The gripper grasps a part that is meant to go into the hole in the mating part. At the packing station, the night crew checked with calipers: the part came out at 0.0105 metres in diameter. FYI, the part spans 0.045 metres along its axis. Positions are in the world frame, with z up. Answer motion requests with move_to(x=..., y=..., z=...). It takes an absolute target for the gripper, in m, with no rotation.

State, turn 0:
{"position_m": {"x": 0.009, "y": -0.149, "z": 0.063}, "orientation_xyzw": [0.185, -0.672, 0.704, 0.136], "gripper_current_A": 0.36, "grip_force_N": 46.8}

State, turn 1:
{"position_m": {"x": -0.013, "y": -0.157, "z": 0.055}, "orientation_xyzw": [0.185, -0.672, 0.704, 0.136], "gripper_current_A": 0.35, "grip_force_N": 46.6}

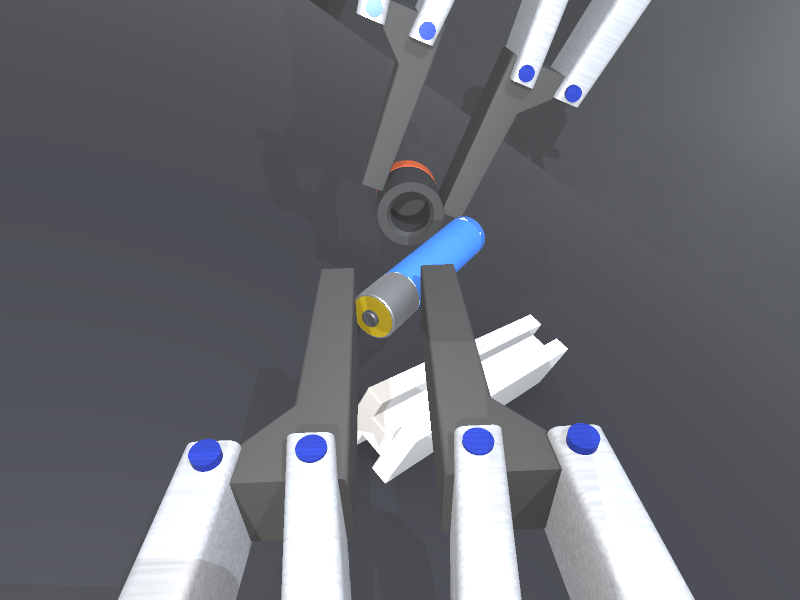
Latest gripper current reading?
0.35 A
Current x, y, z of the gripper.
{"x": -0.013, "y": -0.157, "z": 0.055}
